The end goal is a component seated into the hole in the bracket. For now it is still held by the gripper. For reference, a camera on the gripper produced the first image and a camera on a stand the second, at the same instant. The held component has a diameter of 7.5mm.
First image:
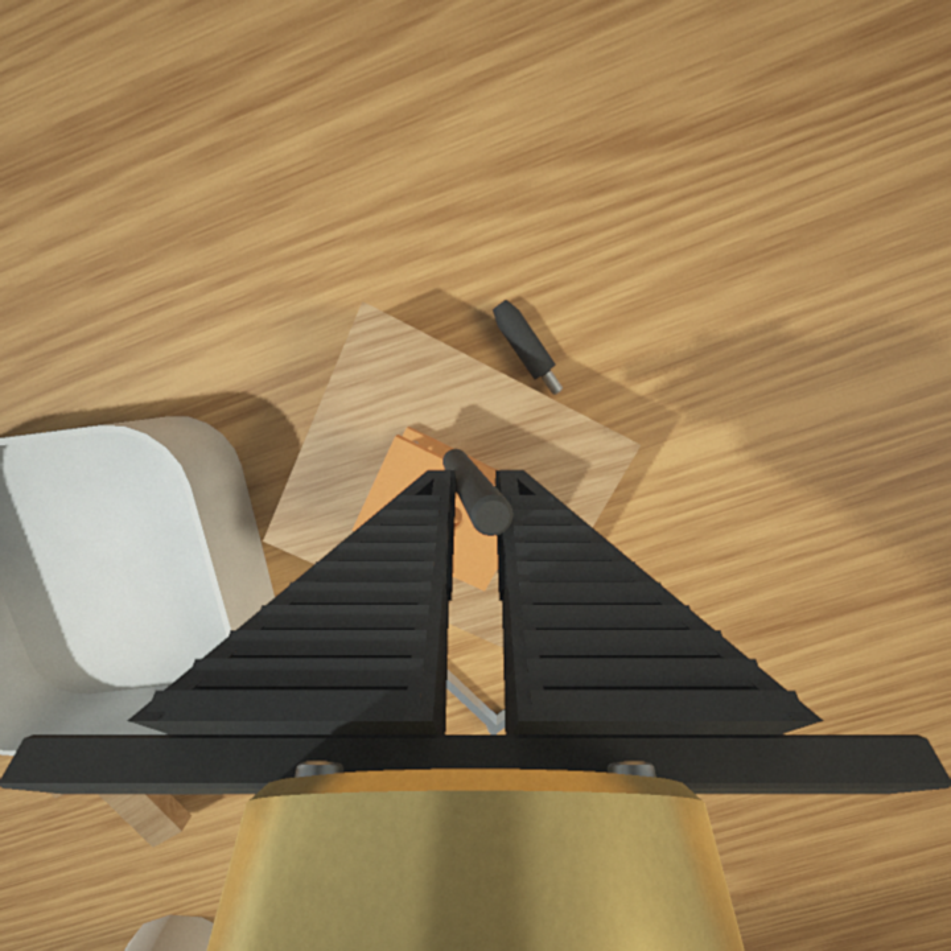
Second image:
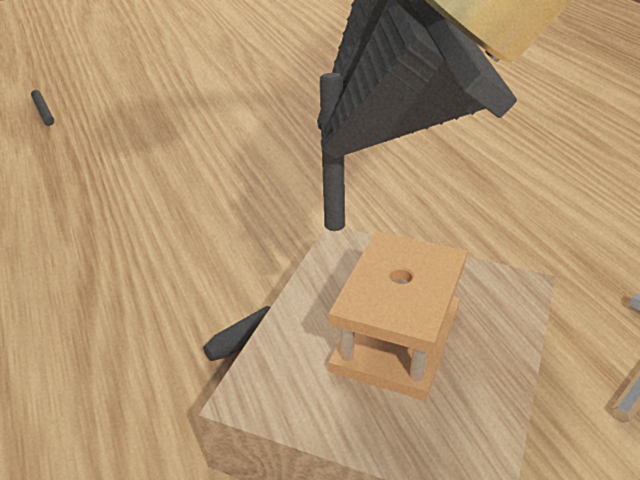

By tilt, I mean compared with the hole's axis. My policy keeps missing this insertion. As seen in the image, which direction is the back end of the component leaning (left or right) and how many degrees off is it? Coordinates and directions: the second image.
Left, 2 degrees

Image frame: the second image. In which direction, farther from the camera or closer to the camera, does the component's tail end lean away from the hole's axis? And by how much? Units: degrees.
9 deg farther

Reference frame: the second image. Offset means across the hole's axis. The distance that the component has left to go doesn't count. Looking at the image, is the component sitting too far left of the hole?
Yes

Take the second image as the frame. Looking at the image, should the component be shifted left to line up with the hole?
No
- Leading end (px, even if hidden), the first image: (455, 460)
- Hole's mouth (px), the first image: (450, 517)
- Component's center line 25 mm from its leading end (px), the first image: (467, 479)
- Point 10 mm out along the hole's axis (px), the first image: (448, 527)
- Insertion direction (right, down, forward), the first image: [0.00, -0.23, 0.97]
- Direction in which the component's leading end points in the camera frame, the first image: [-0.17, -0.21, 0.96]
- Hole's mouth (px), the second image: (401, 275)
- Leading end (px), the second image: (334, 227)
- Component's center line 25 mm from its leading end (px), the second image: (333, 161)
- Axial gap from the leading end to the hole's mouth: 21.7 mm
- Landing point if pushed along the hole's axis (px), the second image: (334, 274)
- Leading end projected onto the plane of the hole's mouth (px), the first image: (457, 448)
